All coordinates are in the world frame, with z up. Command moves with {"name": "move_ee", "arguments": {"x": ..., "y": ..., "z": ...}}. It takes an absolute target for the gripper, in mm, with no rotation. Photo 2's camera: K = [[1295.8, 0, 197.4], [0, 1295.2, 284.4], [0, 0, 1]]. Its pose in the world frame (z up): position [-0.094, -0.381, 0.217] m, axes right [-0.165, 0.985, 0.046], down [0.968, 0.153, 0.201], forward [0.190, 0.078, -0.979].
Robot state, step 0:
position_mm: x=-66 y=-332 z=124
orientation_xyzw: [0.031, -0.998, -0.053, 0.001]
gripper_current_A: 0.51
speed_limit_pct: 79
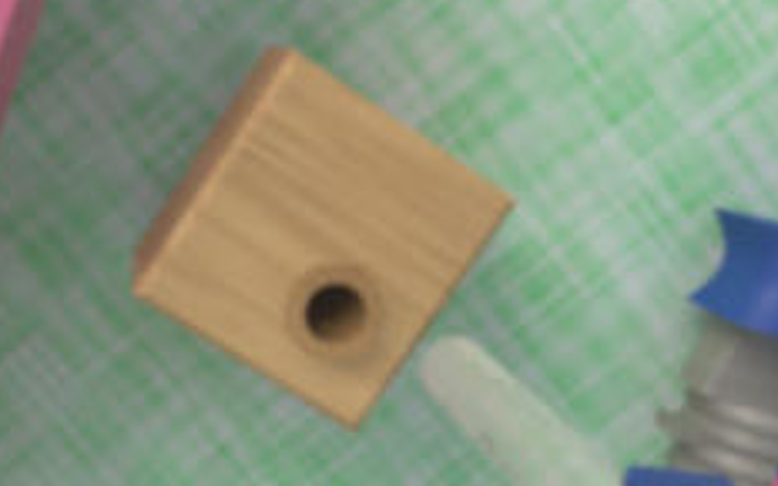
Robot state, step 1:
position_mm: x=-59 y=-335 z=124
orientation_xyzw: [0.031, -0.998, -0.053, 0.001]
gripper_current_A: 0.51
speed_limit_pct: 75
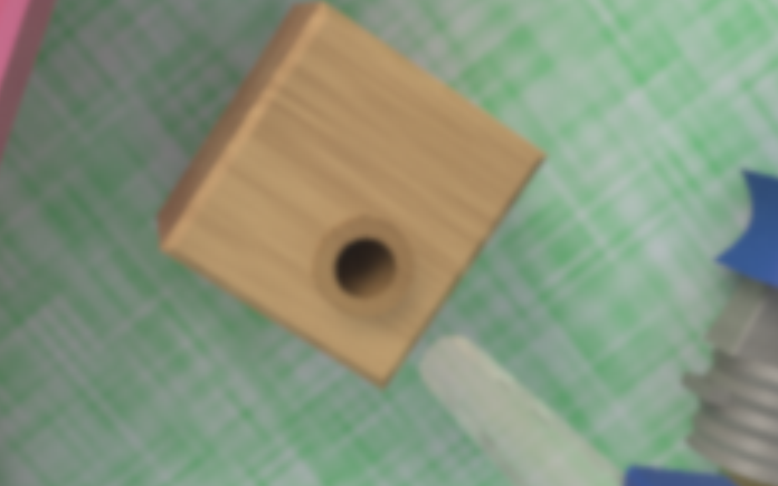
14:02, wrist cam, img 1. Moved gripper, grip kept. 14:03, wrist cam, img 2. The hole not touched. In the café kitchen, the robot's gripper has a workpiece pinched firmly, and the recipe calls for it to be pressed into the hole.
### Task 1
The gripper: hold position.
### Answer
{"name": "move_ee", "arguments": {"x": -59, "y": -335, "z": 124}}

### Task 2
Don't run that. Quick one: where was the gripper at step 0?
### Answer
x=-66 y=-332 z=124

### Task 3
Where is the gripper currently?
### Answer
x=-59 y=-335 z=124
